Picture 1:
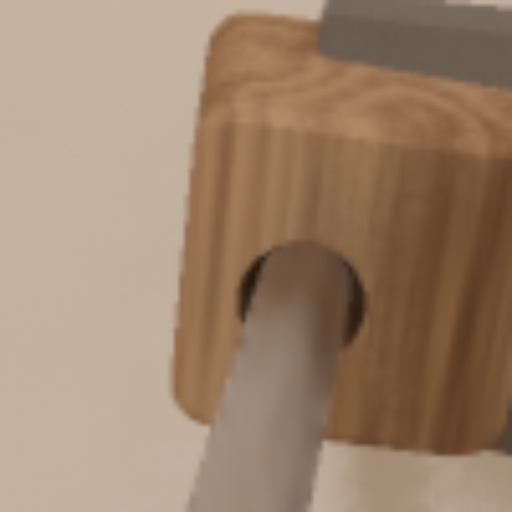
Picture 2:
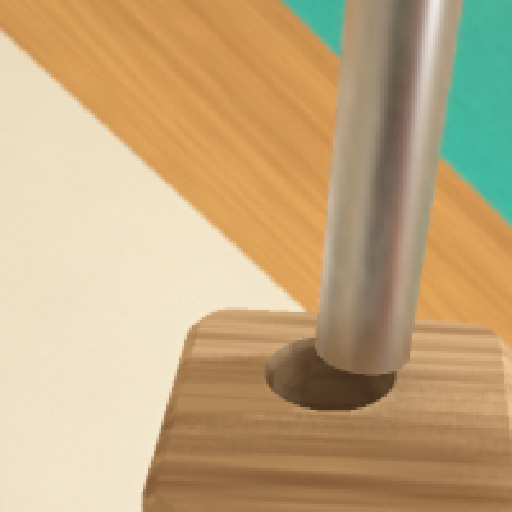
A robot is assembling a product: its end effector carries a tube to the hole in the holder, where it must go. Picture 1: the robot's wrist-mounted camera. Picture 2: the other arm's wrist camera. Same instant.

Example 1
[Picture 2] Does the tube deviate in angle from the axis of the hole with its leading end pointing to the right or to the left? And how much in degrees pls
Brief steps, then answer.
Leading end at [362, 350]
30 mm back along its center line: [398, 52]
If it were straight, that would be at [374, 57]
The difference has a component of 24.3 px to the right
At about 11.41 px/mm, that's 24.3 / 11.41 = 2.1 mm
Its tail end leans asin(2.1 / 30) = 4° that way, so its leading end points to the left
Answer: 4° left

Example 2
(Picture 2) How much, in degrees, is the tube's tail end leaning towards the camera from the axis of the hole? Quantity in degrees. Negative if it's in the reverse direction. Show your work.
Leading end at [362, 350]
30 mm back along its center line: [398, 52]
If it were straight, that would be at [374, 57]
The difference has a component of 9.3 px further from the camera
At about 4.02 px/mm, that's 9.3 / 4.02 = 2.3 mm
Its tail end leans asin(2.3 / 30) = 4° that way, so its leading end points nearer to the camera
Answer: -4
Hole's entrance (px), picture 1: [301, 304]
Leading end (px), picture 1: [304, 286]
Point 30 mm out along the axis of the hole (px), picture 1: [298, 426]
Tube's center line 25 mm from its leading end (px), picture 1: [284, 366]
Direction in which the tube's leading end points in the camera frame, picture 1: [0.05, -0.52, 0.85]
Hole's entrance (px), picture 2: [330, 372]
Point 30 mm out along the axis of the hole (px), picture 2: [335, 90]
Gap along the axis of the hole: 3.0 mm
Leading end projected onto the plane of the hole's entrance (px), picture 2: [361, 374]
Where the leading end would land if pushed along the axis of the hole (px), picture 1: [305, 275]
